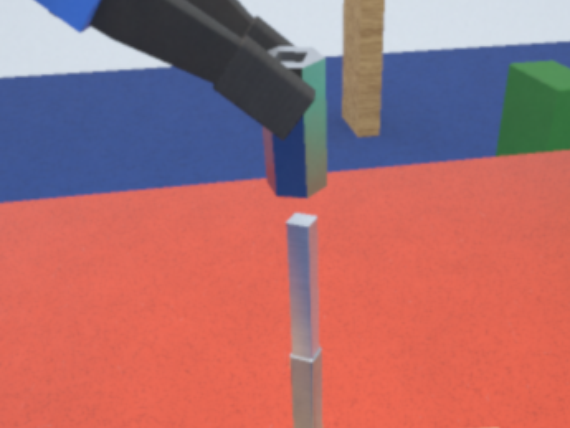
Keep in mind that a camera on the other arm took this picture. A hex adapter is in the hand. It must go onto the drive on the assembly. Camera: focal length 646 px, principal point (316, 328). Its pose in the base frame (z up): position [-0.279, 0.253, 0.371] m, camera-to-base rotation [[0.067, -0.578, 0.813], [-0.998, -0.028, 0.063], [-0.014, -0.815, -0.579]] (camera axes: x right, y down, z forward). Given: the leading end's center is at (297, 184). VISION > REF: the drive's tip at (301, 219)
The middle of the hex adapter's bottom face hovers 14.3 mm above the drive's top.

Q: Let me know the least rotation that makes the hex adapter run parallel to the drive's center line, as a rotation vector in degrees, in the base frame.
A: [0, 6, 0]

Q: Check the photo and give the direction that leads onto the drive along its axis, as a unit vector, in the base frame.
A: [0.00, 0.00, -1.00]

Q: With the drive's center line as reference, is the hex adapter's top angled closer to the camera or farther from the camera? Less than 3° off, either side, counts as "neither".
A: Closer

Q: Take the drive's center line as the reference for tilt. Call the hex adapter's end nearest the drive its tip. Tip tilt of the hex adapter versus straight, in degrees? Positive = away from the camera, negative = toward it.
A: +6°

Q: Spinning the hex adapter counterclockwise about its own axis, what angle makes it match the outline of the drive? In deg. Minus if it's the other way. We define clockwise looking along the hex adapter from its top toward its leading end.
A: -12

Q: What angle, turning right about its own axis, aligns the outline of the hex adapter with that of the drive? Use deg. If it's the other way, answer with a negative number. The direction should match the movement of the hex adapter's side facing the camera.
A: -12
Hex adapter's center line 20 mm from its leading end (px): (294, 133)
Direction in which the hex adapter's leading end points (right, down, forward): [0.03, 0.75, 0.66]
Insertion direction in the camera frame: [0.01, 0.82, 0.58]
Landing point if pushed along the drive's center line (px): (298, 220)
